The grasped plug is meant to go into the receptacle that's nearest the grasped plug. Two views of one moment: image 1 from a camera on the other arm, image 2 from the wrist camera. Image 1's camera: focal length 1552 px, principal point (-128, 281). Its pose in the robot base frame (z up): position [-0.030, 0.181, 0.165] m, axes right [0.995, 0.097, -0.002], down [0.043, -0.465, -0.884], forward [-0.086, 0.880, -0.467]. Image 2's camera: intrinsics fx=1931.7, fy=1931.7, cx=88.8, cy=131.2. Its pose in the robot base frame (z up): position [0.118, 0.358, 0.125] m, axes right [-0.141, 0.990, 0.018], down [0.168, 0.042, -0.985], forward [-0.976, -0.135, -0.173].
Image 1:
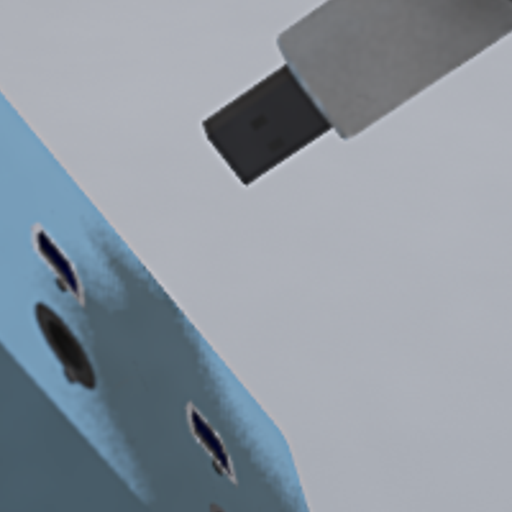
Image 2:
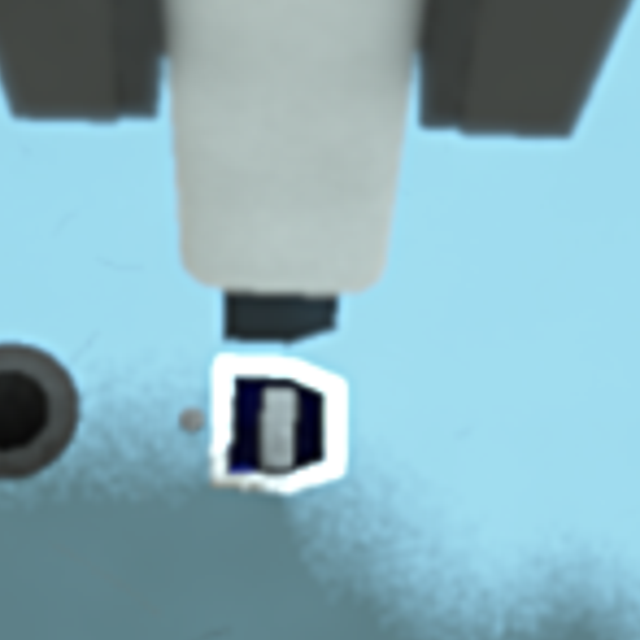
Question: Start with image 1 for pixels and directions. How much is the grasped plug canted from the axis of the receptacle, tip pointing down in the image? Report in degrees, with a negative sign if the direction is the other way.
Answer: 0
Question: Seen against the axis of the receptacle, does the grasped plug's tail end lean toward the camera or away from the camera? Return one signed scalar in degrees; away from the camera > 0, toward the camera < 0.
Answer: 0
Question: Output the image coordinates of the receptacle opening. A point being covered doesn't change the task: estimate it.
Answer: (57, 260)
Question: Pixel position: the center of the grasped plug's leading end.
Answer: (221, 149)
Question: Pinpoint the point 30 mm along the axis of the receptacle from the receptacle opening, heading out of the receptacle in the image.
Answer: (264, 120)
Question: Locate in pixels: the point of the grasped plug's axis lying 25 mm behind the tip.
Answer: (408, 21)
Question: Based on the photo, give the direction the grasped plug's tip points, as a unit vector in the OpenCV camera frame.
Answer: [-0.76, 0.55, 0.34]
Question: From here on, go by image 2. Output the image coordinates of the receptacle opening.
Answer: (278, 424)
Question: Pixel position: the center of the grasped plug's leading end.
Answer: (281, 290)
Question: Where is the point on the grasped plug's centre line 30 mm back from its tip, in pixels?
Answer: (290, 43)
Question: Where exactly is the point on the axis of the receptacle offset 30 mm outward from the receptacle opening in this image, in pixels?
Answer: (284, 250)
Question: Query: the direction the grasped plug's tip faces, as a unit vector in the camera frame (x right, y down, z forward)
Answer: [0.07, 0.50, 0.86]
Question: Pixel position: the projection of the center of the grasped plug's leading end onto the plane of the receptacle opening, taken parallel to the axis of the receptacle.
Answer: (276, 424)
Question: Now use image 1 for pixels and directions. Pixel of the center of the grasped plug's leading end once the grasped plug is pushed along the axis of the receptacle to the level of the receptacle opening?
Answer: (57, 260)
